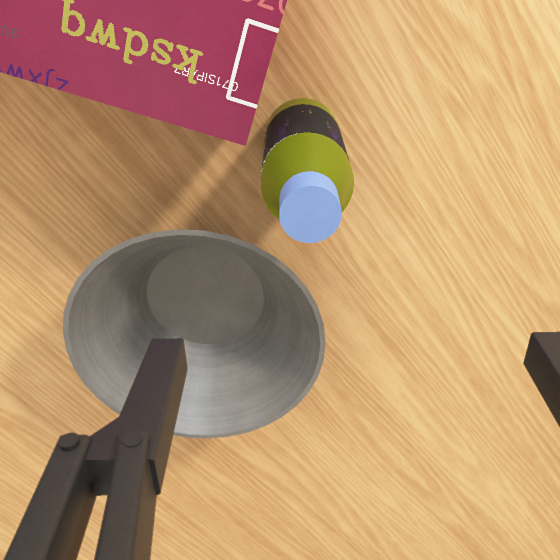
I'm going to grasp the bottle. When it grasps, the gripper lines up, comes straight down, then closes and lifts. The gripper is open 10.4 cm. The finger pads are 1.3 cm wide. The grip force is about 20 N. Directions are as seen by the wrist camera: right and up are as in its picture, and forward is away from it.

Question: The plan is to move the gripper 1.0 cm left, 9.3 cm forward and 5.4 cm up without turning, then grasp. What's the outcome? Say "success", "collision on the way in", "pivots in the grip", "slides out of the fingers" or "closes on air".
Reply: success

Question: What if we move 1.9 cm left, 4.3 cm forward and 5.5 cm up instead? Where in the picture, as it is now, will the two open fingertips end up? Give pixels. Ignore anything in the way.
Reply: [156, 196] and [428, 190]

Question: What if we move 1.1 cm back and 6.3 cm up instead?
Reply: [179, 139] and [544, 131]

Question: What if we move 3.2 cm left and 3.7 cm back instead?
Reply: [27, 375] and [461, 367]

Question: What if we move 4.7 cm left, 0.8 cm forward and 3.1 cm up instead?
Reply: [43, 255] and [367, 249]

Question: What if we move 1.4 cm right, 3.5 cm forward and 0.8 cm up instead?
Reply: [238, 320] and [521, 315]

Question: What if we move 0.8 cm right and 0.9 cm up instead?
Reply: [212, 324] and [553, 318]

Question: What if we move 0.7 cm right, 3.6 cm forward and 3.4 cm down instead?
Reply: [221, 434] and [503, 430]

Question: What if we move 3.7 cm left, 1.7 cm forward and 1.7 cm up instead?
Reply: [83, 298] and [394, 292]
